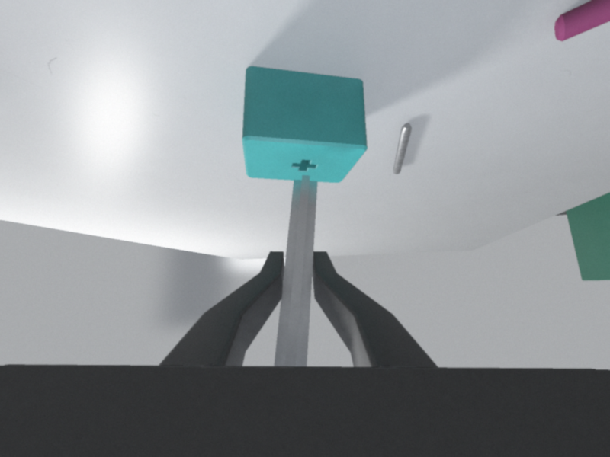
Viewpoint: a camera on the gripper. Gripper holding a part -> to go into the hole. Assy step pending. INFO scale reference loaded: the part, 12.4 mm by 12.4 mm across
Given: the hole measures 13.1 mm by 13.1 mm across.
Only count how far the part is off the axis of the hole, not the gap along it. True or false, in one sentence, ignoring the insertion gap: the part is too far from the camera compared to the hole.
False, it is not too far from the camera.
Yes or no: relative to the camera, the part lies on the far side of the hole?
No
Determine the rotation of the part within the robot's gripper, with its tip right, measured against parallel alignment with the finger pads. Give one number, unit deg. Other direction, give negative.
4.4
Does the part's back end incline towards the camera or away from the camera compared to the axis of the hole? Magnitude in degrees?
Towards, 12.5°
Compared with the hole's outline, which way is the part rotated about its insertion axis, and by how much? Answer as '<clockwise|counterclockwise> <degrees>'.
counterclockwise 8.6
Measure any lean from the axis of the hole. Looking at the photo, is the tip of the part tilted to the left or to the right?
To the right.
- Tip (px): [305, 182]
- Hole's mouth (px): [304, 166]
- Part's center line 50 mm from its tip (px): [297, 275]
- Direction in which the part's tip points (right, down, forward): [0.08, -0.91, 0.41]
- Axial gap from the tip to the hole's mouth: 11 mm
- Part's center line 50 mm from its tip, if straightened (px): [306, 279]
